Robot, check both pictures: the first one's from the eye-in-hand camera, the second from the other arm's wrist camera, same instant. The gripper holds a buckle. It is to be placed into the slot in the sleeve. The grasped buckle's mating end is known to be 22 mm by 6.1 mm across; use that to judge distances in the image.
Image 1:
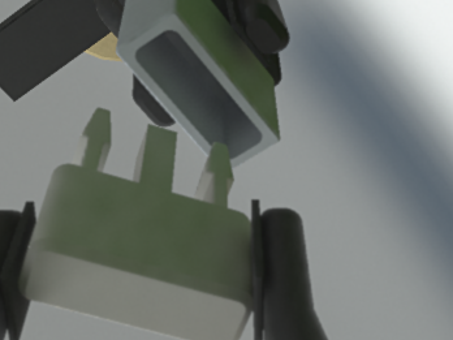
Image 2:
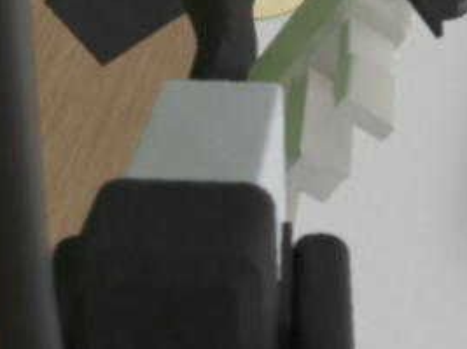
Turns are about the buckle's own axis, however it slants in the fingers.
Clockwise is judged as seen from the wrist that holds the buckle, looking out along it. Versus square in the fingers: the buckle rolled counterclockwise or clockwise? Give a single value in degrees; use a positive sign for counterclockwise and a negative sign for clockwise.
-19.4
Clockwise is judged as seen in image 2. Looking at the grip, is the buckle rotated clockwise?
no
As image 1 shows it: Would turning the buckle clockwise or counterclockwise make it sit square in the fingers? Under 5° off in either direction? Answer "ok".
counterclockwise
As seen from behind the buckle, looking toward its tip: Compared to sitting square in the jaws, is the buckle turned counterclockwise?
no
